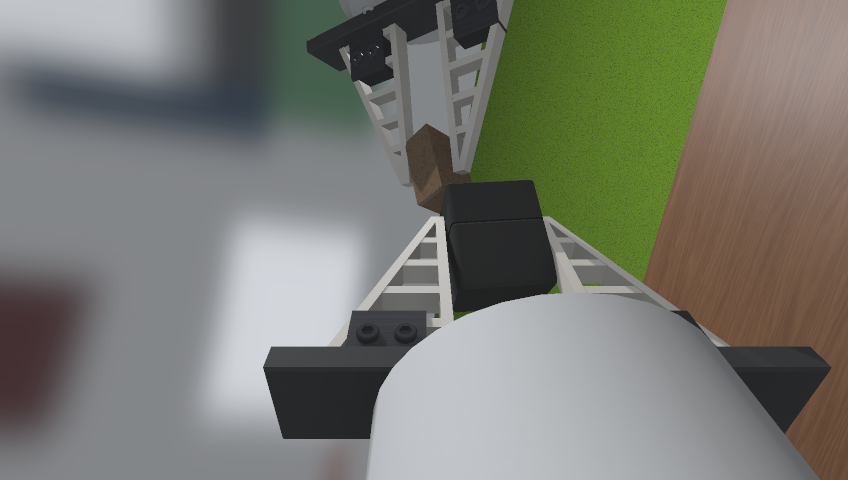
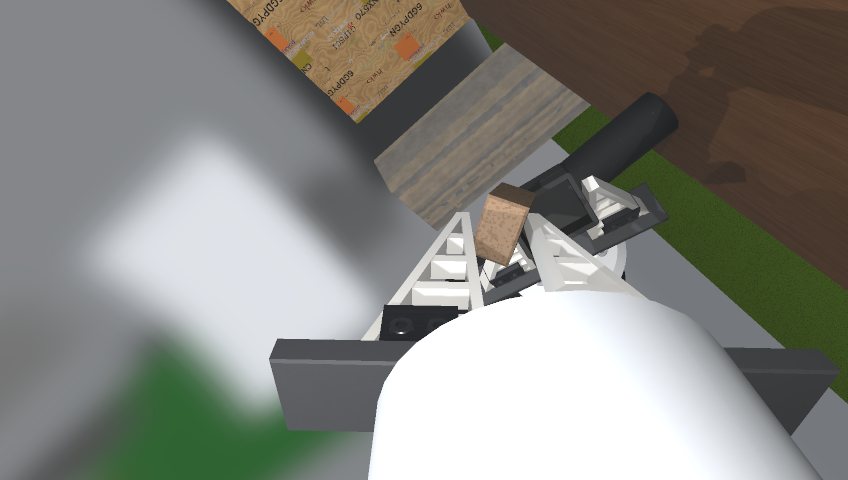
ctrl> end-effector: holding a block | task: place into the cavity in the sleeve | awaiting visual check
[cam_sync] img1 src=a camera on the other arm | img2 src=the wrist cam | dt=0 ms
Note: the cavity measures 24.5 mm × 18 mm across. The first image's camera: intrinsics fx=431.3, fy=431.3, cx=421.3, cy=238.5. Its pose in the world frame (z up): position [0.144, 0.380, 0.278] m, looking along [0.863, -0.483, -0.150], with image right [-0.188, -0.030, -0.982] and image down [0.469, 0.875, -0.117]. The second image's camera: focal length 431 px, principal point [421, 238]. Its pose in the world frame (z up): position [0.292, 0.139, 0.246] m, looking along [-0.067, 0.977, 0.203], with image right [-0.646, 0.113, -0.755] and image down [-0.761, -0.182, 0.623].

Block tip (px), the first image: [448, 205]
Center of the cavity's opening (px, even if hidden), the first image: [483, 200]
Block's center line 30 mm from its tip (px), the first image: [432, 144]
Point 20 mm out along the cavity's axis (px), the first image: [474, 152]
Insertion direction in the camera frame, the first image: [0.10, 0.88, -0.46]
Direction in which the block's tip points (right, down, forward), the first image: [0.17, 0.84, -0.51]
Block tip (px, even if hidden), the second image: [510, 212]
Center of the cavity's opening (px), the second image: [549, 217]
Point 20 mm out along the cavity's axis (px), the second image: [553, 231]
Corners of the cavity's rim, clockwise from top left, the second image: [506, 214], [567, 178], [593, 221], [531, 254]
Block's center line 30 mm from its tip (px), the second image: [498, 230]
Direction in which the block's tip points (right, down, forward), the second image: [0.31, -0.24, 0.92]
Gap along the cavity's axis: 4.5 mm
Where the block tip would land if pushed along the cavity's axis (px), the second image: [510, 209]
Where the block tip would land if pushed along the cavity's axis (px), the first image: [450, 216]
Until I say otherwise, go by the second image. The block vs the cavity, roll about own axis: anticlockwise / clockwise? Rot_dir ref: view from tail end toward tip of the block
Anticlockwise
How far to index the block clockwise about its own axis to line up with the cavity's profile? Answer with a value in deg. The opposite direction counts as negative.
40
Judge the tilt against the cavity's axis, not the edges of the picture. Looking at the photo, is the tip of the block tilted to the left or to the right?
To the right.
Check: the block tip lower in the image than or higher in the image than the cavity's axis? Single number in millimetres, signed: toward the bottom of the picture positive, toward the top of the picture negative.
-2.3
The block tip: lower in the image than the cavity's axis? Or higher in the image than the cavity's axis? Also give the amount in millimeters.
Higher, 2.3 mm
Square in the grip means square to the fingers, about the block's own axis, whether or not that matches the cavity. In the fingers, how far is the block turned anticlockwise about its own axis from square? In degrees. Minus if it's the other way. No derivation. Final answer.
-16
